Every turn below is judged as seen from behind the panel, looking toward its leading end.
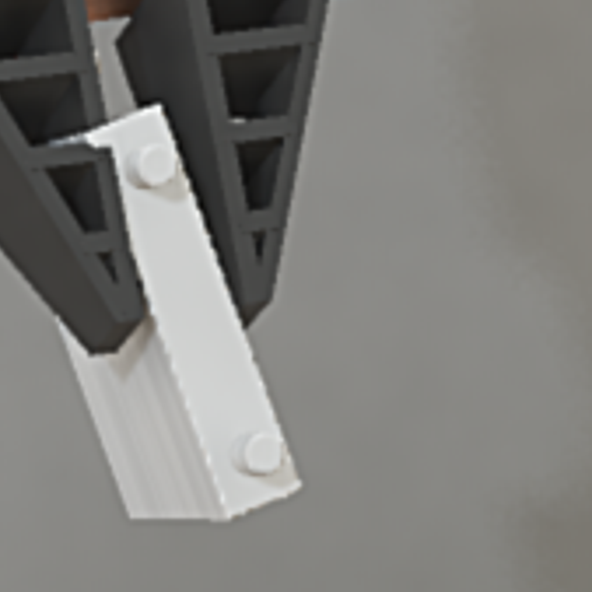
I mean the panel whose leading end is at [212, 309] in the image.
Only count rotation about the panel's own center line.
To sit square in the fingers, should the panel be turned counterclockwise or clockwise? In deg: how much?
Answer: 13° counterclockwise

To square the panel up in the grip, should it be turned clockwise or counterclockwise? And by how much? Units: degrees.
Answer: 13° counterclockwise
